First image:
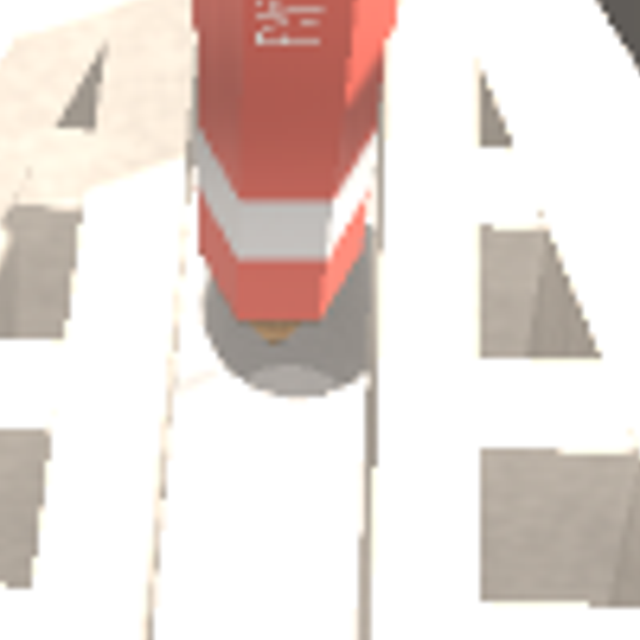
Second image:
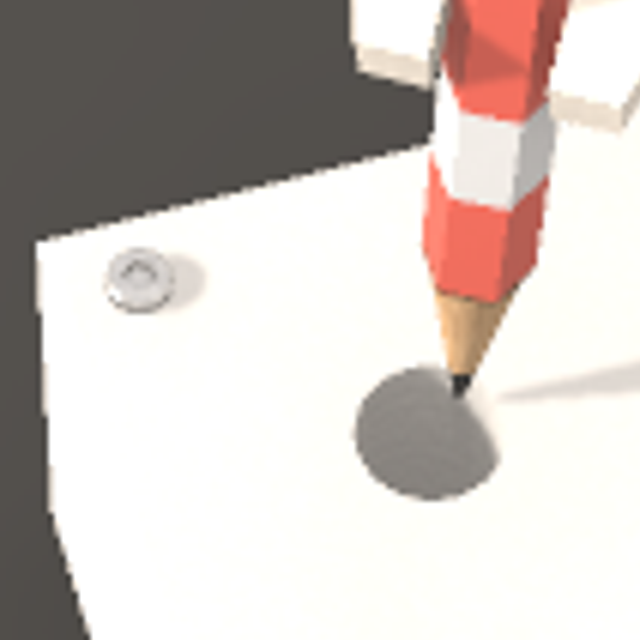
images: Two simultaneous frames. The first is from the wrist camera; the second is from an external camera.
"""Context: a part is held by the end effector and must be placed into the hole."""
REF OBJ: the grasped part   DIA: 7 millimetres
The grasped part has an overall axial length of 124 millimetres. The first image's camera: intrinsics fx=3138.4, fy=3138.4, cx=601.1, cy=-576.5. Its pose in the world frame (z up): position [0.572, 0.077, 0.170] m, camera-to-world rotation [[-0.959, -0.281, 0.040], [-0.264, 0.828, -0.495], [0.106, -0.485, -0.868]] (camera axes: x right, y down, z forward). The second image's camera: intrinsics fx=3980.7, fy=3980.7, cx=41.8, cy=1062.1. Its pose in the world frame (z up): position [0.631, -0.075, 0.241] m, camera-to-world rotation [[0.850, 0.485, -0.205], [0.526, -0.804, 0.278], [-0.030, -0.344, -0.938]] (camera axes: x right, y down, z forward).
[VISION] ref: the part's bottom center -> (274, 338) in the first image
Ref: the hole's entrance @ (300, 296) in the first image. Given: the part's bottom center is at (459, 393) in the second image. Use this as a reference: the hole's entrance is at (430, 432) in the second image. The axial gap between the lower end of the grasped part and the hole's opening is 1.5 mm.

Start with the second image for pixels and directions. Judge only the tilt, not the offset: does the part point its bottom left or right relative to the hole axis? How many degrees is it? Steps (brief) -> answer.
Bottom at (459, 393)
30 mm back along its center line: (495, 128)
If it were straight, that would be at (495, 128)
The difference has a component of 0.0 px left
At about 17.69 px/mm, that's 0.0 / 17.69 = 0.0 mm
Its tail end leans asin(0.0 / 30) = 0° that way
Answer: 0 deg
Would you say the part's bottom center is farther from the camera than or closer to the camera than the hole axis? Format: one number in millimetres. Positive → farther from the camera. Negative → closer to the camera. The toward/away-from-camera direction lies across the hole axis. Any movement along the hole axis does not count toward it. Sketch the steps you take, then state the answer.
The second image: bottom at (459, 393), hole at (430, 432)
The first image: bottom at (274, 338), hole at (300, 296)
Let g be the gap along the axis, d the offset away from the second image's camera, and s the offset to the right in the second image
s ≈ 1.5 mm
In the second image it looks 2.7 mm out along the axis: 0.49 g + 0.87 d - 0.01 s = 2.7
In the first image it looks -2.0 mm out along the axis: 0.24 g - 0.96 d - 0.18 s = -2.0
Solving: g = 1.6 mm, d = 2.2 mm
Answer: 2.2
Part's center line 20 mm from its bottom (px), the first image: (281, 228)
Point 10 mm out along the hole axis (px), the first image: (305, 242)
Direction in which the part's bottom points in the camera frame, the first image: [-0.11, 0.49, 0.87]
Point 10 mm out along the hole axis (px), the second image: (440, 352)
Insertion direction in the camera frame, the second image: [0.03, 0.34, 0.94]
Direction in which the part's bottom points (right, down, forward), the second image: [0.03, 0.34, 0.94]
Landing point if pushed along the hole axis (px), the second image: (457, 405)
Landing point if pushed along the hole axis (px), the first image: (273, 345)
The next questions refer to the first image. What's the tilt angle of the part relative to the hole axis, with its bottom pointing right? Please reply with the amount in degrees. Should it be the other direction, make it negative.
0
